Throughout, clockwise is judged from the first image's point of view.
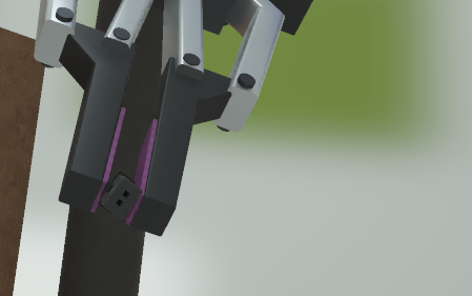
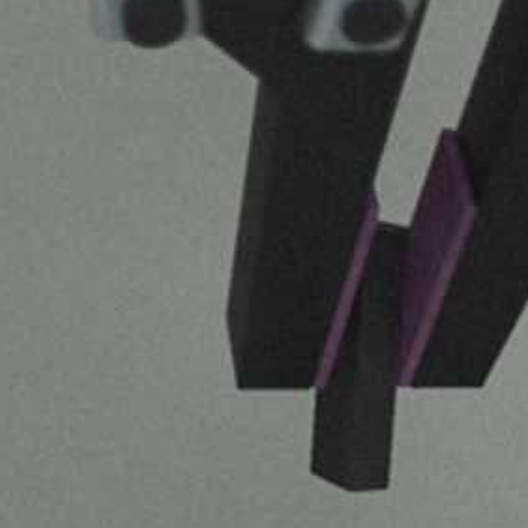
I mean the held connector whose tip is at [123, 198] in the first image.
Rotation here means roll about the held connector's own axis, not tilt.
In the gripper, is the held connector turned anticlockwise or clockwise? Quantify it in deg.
19 degrees clockwise
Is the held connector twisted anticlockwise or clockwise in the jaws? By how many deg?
19 degrees clockwise
